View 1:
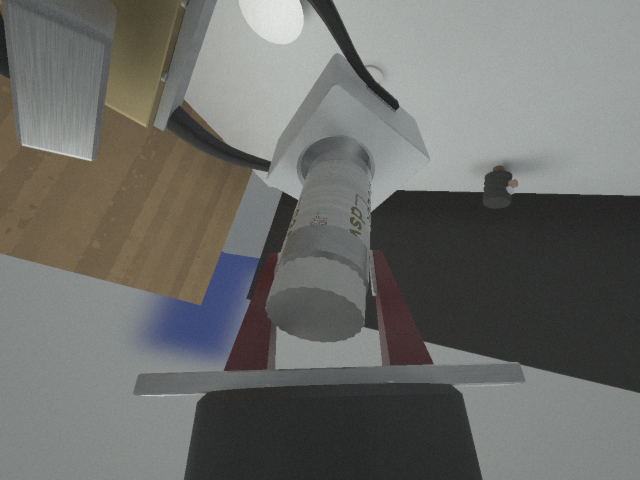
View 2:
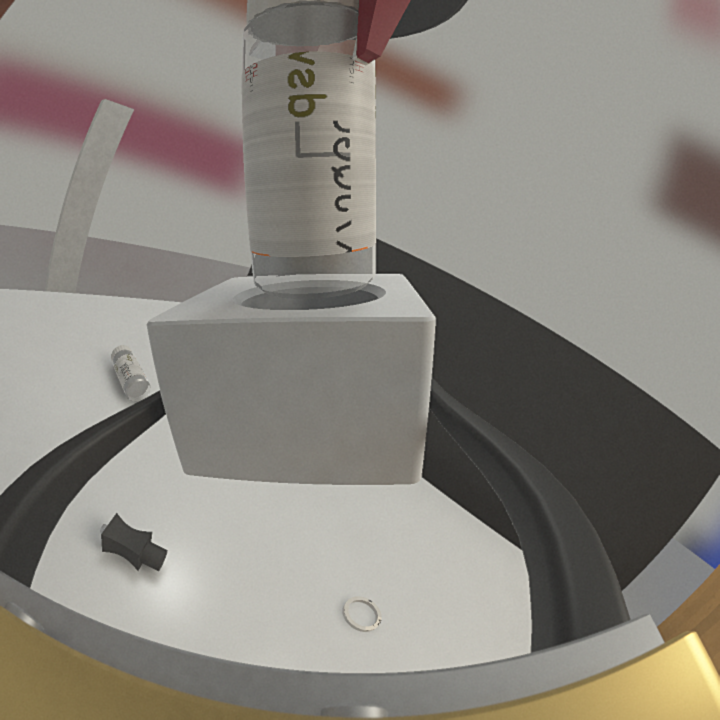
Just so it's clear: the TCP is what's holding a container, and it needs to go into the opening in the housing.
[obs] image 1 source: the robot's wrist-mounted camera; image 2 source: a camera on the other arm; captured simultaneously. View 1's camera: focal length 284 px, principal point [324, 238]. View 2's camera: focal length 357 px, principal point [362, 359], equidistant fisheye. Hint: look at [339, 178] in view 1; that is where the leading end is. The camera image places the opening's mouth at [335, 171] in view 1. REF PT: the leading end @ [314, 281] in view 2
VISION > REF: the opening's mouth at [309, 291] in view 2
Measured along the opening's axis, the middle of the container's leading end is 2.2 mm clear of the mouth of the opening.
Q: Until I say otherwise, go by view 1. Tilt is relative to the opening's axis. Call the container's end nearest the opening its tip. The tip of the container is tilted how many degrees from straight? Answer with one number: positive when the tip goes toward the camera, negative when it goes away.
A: -4°

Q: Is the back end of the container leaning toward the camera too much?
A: Yes

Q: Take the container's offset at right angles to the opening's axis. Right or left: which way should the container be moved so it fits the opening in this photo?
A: left

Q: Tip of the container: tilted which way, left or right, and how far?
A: 5° to the right

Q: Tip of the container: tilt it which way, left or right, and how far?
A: 5° to the left

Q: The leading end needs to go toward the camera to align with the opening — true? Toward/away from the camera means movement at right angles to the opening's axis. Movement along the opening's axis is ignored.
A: Yes

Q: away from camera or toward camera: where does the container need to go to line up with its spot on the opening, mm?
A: toward camera, 3.1 mm
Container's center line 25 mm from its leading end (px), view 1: [334, 206]
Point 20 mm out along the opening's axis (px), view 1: [334, 194]
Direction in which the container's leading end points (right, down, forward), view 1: [0.13, -0.68, 0.72]
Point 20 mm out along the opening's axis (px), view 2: [307, 219]
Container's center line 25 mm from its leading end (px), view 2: [310, 193]
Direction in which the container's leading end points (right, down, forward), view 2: [0.01, 0.88, 0.48]
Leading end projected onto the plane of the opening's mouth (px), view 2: [315, 289]
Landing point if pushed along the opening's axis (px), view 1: [339, 176]

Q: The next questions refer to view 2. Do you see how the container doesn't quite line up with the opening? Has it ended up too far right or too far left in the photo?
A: It's ended up too far right.

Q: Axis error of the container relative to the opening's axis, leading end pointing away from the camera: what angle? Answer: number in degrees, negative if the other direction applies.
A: 7

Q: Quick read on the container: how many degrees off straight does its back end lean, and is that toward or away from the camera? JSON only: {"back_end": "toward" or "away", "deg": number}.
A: {"back_end": "toward", "deg": 7}
